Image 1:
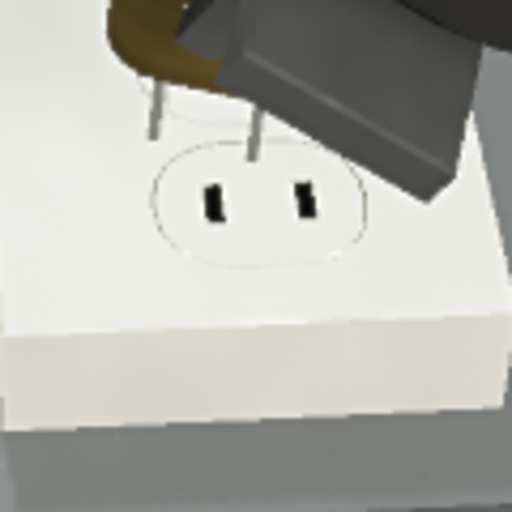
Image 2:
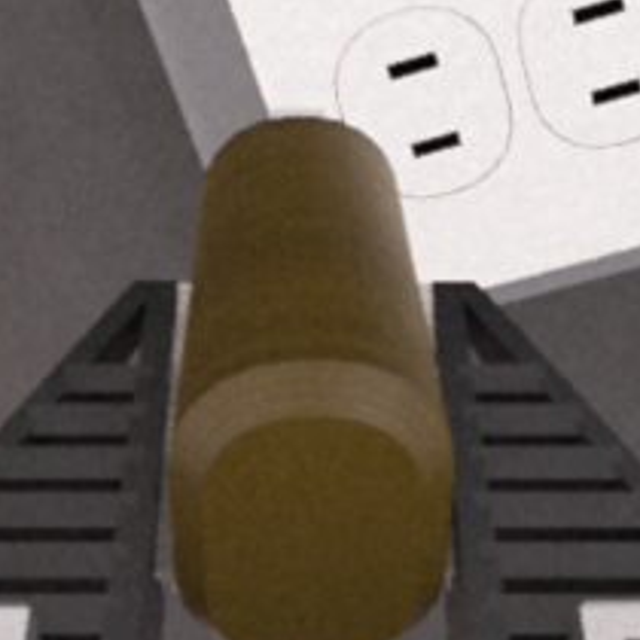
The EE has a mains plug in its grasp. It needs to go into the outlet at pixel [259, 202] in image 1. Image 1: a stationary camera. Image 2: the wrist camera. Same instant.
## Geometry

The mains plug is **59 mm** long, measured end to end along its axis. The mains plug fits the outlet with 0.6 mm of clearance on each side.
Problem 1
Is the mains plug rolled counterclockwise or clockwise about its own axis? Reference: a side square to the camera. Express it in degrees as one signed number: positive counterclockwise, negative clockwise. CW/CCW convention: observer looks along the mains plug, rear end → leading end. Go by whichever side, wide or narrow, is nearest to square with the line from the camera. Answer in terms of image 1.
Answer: -6.6
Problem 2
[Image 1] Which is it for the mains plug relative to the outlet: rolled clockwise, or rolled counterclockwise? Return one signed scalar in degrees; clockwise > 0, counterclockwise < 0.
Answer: 17.6
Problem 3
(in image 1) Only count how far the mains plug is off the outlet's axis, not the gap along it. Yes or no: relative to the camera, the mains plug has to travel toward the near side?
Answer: No
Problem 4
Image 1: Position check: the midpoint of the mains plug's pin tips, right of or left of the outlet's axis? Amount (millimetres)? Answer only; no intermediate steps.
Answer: 7.5 mm left
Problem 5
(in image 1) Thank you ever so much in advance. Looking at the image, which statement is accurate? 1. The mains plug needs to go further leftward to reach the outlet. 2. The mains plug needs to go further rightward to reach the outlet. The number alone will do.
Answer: 2
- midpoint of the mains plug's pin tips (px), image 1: x=206, y=136
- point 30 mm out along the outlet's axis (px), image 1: x=270, y=46
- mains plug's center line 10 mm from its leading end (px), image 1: x=213, y=80
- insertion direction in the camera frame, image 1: [0.00, 0.73, 0.69]
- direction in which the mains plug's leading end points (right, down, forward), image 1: [-0.06, 0.73, 0.68]
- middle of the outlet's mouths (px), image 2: x=424, y=105
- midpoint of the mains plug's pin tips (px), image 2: x=297, y=162
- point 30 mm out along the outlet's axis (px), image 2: x=451, y=197
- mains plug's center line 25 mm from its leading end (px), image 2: x=301, y=280
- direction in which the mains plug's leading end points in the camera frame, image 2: [-0.02, -0.42, 0.91]
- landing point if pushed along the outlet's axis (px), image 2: x=296, y=75
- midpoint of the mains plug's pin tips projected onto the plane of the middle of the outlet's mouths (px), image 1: x=198, y=293
